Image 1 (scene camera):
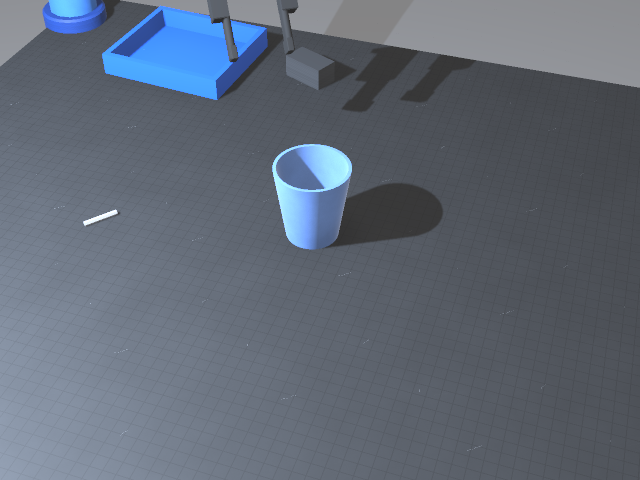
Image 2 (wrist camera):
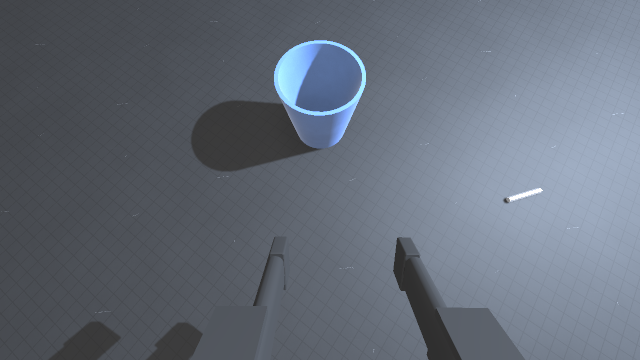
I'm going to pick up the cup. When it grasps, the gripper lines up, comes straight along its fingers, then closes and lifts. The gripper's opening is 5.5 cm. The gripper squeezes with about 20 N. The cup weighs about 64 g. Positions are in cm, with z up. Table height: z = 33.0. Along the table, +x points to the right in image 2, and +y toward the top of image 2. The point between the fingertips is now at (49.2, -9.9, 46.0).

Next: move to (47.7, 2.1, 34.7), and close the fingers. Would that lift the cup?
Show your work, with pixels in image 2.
Open fingertips: (292, 145) and (343, 145)
Their height above the table: 1.7 cm
Way in: clear.
The fingers overlap it by 1.0 cm from their tips.
They only catch its edge, so the first finger pushes it aside.
Answer: No.

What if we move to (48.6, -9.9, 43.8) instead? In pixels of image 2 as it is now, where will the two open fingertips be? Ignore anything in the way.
(283, 256) and (375, 257)

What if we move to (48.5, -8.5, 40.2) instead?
(289, 240) and (364, 241)
